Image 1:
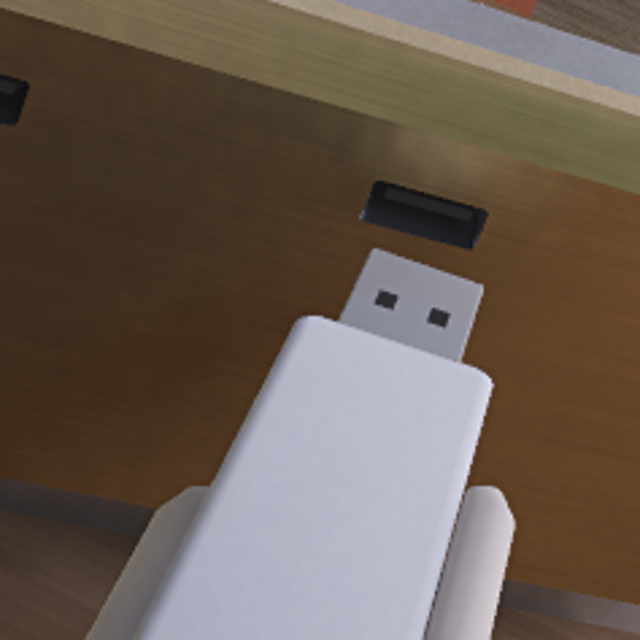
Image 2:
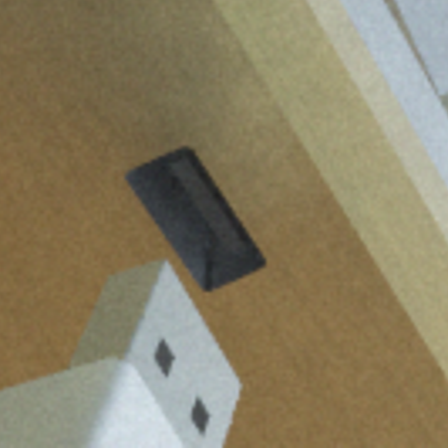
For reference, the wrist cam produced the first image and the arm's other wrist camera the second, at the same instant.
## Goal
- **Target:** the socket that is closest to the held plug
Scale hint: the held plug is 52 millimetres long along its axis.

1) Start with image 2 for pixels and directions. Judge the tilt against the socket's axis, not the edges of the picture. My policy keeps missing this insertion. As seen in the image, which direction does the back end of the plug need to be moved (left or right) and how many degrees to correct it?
Right, 10.9 degrees

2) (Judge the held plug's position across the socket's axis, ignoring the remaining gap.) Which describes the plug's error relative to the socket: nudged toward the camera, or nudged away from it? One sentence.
It's nudged away from the camera.

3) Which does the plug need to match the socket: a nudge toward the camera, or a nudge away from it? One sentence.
It needs a nudge toward the camera.

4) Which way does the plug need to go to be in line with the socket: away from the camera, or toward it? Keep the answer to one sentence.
It needs to go toward the camera.

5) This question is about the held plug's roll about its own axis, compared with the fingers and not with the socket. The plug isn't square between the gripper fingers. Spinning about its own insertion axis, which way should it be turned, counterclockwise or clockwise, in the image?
counterclockwise

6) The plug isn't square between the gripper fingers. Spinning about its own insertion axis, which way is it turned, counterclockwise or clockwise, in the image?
clockwise
